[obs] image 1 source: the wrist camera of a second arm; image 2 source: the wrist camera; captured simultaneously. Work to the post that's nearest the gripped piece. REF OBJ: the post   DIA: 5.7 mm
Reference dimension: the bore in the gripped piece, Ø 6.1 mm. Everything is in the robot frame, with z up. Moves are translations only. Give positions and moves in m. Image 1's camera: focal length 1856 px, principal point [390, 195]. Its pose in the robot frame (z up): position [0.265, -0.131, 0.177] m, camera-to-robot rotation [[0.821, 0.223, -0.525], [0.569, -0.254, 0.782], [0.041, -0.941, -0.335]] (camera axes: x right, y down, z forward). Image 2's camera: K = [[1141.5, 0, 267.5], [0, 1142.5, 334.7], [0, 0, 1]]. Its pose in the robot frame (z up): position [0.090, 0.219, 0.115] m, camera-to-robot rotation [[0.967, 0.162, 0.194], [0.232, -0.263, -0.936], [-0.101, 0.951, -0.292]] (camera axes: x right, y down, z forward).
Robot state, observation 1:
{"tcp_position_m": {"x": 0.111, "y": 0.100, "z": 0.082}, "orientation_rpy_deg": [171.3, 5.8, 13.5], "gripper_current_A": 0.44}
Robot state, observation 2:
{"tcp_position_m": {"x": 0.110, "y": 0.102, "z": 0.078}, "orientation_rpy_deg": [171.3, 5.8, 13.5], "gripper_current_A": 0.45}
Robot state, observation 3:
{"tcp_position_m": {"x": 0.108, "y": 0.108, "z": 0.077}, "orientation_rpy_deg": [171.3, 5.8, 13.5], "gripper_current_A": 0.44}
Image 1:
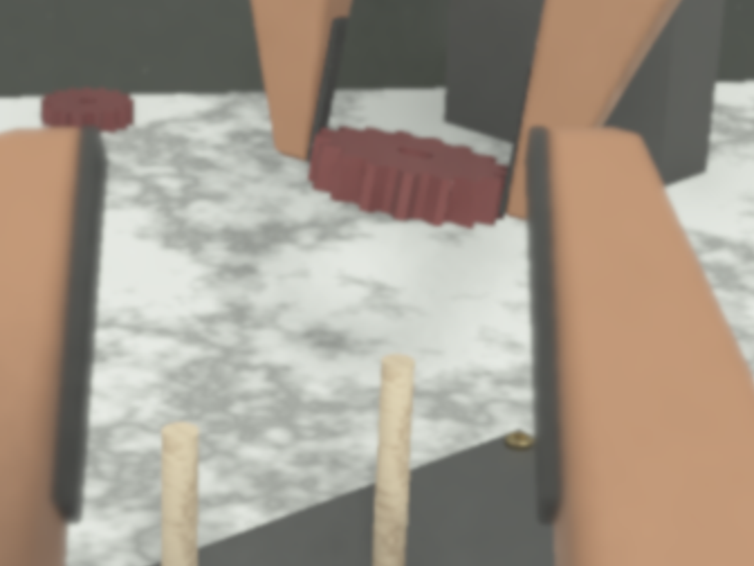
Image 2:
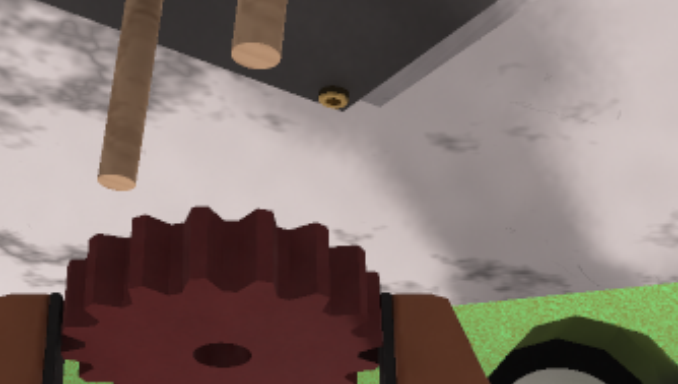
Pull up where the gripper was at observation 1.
{"x": 0.111, "y": 0.100, "z": 0.082}

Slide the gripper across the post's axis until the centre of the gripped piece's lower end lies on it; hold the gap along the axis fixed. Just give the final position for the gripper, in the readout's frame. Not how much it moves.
{"x": 0.109, "y": 0.107, "z": 0.077}

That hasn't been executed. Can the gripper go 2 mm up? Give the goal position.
{"x": 0.108, "y": 0.108, "z": 0.079}
